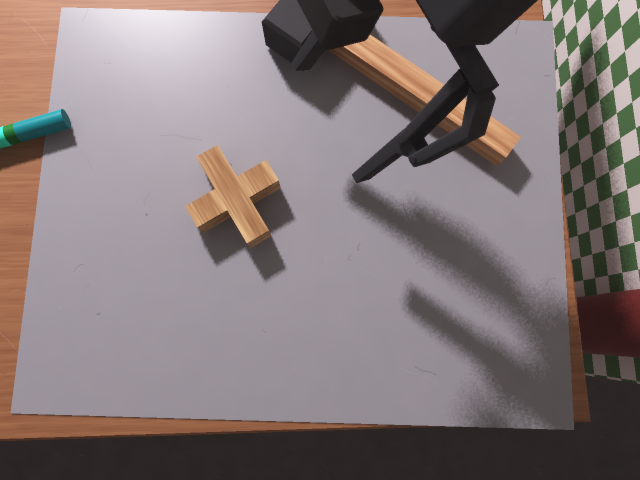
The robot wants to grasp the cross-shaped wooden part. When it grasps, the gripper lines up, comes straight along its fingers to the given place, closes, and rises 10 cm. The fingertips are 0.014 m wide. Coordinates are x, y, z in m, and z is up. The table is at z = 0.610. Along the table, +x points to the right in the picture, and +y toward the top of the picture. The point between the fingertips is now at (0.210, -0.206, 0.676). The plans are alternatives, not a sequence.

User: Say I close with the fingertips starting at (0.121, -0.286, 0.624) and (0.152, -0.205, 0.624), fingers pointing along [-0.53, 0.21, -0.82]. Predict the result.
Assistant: It's held firmly, and lifts cleanly.

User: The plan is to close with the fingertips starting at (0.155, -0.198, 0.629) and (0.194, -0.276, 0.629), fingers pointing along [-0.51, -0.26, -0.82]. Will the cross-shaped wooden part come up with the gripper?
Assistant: No.

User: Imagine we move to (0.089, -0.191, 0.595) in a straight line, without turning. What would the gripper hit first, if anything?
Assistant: The cross-shaped wooden part

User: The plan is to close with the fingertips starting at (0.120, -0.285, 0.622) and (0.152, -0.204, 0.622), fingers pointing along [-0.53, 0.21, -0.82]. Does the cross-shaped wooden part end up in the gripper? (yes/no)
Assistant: yes

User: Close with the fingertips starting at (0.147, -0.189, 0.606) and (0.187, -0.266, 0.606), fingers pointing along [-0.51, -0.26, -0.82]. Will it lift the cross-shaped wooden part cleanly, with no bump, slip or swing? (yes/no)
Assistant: no

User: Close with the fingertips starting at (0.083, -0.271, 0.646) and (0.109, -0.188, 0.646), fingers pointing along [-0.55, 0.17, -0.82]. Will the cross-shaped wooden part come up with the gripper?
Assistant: No

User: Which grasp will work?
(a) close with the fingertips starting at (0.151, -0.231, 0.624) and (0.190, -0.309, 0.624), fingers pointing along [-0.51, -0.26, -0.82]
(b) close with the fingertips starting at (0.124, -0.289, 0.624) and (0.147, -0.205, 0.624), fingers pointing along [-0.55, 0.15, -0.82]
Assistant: (b)

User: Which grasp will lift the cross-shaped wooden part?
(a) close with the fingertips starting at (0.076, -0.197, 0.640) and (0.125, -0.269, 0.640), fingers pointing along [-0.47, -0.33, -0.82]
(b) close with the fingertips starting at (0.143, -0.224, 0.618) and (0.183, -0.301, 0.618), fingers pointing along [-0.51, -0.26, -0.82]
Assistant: (b)

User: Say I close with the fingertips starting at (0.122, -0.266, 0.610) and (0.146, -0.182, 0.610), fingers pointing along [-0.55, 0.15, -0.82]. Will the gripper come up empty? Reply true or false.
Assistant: true

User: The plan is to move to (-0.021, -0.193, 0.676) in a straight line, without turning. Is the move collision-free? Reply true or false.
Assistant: true

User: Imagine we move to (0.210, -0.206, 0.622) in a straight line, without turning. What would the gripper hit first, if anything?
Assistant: Nothing

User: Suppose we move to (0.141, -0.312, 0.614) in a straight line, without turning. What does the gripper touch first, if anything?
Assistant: The cross-shaped wooden part
